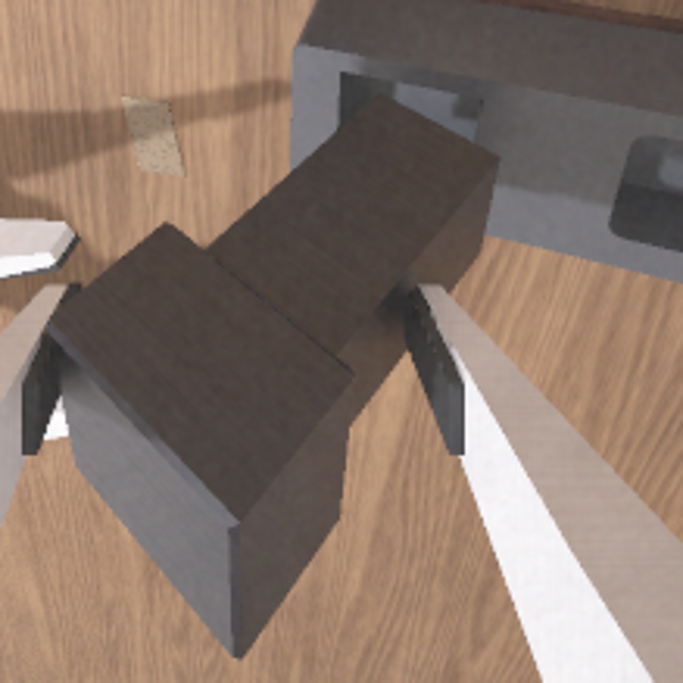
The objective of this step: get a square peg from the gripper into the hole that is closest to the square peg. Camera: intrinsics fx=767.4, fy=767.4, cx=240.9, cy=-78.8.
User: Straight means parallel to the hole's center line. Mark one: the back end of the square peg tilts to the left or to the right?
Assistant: left

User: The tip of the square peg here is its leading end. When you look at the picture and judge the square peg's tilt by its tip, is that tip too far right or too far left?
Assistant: The tip is too far right.

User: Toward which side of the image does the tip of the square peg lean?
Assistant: Right

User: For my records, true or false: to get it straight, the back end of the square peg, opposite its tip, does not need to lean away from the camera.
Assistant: True

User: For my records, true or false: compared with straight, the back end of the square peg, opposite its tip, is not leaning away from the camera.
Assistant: False

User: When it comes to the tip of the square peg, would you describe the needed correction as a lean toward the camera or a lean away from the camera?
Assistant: Away

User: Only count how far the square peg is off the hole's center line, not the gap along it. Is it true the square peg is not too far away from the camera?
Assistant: Yes

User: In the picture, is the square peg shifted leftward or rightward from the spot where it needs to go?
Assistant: It's shifted rightward.

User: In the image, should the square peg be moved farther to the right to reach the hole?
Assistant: No
